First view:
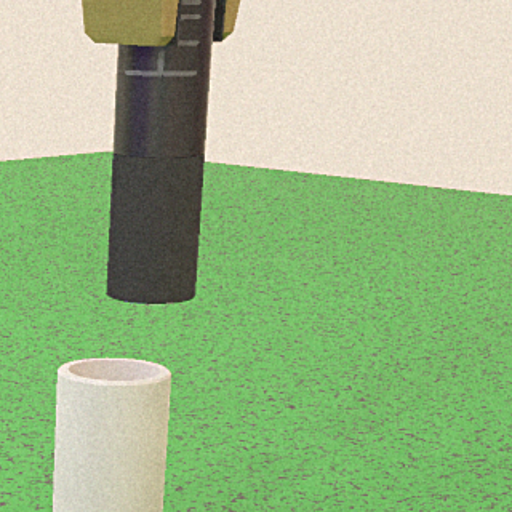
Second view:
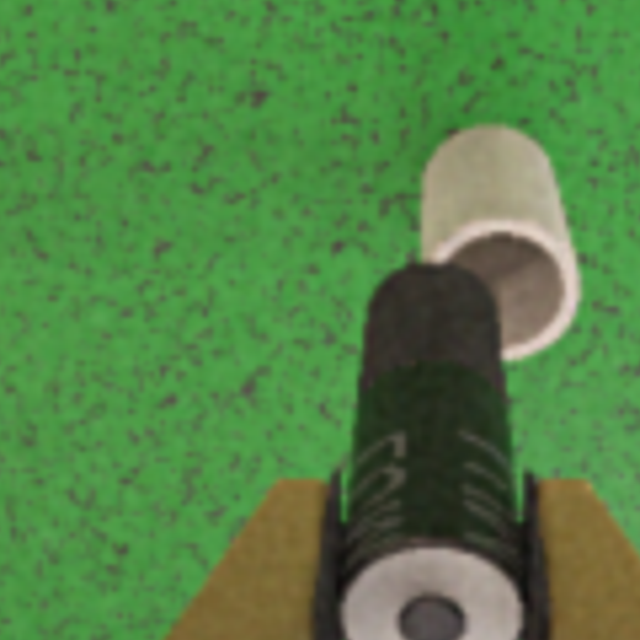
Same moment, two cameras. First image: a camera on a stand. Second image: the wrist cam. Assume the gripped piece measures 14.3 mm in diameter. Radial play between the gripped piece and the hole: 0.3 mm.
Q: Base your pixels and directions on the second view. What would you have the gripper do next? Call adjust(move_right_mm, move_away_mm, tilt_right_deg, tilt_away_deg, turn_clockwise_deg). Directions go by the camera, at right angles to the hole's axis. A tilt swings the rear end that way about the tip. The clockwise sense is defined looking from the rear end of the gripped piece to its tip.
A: adjust(7.7, 2.2, 0, 0, 0)
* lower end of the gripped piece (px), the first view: [150, 296]
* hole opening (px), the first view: [114, 369]
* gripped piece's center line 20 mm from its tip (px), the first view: [157, 169]
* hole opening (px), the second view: [500, 291]
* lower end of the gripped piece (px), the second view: [432, 319]
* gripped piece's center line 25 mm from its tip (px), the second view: [432, 442]
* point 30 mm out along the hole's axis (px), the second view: [515, 426]
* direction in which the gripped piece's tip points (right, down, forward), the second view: [0.00, -0.22, 0.98]
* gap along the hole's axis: 10.8 mm
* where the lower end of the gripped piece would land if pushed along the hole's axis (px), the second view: [432, 277]
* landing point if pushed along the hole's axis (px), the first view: [146, 362]

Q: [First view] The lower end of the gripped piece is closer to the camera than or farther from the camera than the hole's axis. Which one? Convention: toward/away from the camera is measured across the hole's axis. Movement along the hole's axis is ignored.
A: farther

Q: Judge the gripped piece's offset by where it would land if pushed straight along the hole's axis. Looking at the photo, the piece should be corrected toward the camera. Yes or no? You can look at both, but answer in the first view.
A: Yes

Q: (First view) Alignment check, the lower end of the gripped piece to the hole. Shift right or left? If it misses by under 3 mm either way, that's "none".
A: left

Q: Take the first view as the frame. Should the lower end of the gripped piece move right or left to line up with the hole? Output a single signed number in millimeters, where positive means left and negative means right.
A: 5.2
